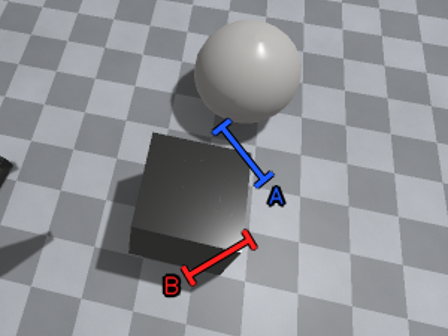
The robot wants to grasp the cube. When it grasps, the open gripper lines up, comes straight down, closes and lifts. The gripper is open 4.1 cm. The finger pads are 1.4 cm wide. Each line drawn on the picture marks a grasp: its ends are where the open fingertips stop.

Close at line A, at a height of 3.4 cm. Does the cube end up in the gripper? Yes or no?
No
